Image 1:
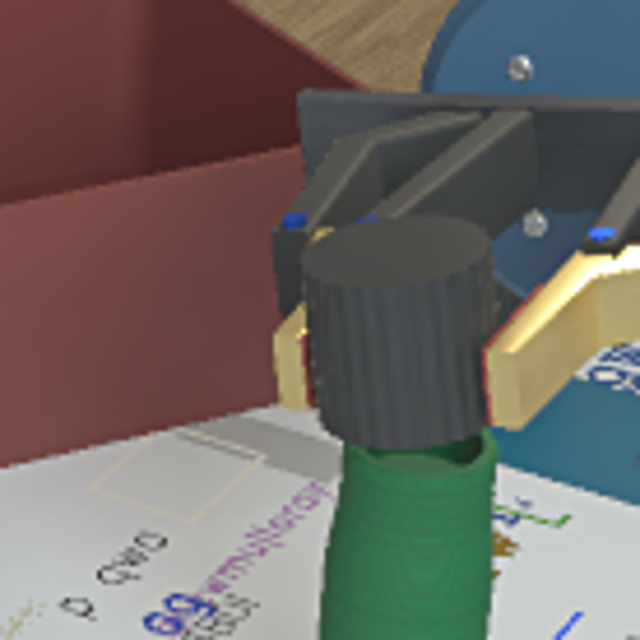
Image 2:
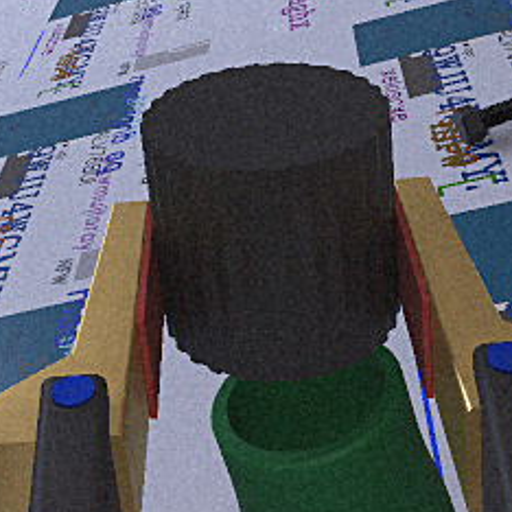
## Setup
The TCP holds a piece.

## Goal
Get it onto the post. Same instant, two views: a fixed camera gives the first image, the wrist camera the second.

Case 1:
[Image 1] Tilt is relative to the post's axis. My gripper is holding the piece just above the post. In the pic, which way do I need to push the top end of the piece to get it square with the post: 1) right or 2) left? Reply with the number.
1
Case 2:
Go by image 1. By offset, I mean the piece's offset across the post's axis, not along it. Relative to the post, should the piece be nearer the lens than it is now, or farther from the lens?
Farther
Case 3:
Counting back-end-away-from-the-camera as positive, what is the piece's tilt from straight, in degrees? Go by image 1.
4 degrees
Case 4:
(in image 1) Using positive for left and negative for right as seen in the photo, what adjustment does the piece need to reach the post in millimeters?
-2 mm
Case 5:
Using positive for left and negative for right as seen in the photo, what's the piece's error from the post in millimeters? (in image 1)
+2 mm
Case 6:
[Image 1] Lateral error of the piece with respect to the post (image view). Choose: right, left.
Left
